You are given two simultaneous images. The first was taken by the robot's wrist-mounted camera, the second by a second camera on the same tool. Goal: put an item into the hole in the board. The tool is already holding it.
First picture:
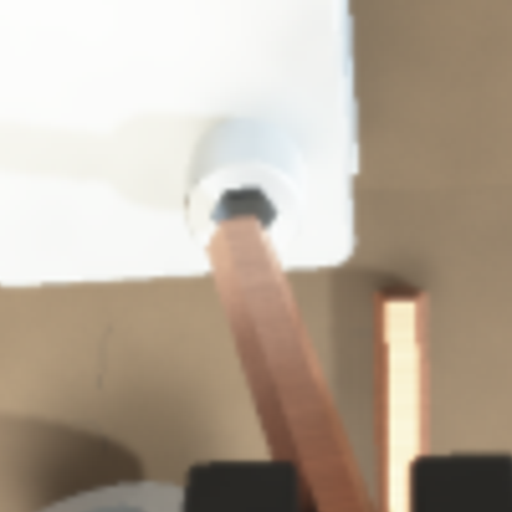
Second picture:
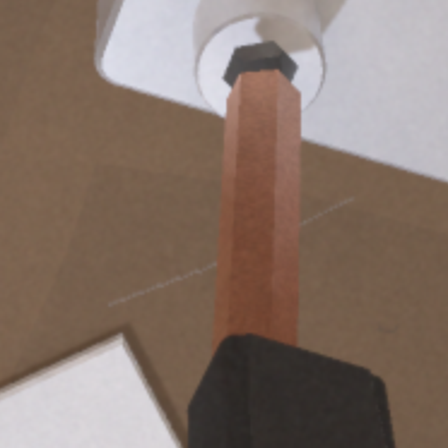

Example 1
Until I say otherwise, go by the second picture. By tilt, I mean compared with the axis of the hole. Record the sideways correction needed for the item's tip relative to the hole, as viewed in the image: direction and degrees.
Left, 4.8°

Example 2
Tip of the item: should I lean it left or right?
Left.

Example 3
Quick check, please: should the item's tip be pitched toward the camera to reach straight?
No

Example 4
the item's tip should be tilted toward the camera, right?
no

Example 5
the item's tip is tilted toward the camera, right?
yes

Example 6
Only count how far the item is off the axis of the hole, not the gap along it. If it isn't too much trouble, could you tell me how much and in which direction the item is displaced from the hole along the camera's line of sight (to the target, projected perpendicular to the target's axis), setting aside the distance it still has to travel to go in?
0.6 mm toward the camera
